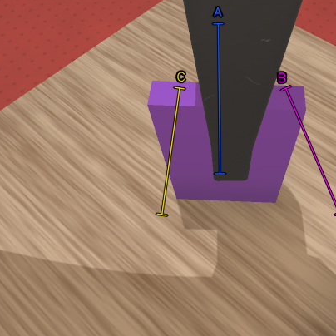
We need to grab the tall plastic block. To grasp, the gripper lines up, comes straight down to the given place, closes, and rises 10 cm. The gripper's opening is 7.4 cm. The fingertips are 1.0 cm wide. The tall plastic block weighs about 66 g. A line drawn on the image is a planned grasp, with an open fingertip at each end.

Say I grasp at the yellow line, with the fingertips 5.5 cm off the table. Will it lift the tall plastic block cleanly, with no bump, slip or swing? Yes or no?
Yes
